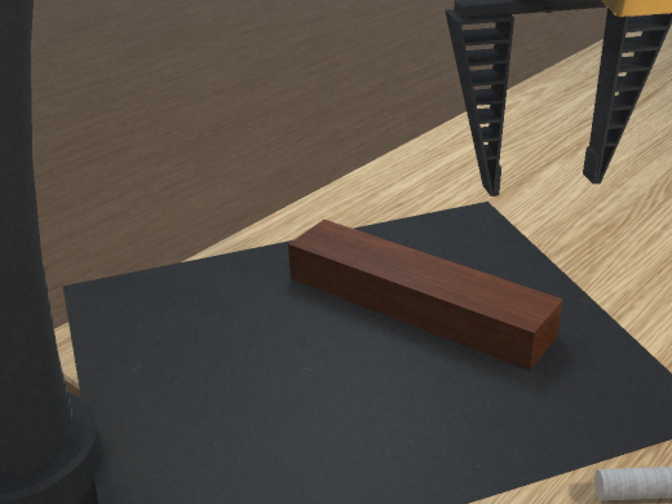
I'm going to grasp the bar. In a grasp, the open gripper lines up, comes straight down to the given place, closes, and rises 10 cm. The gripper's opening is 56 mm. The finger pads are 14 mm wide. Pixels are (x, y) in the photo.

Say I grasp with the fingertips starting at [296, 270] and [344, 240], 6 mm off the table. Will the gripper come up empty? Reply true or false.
true
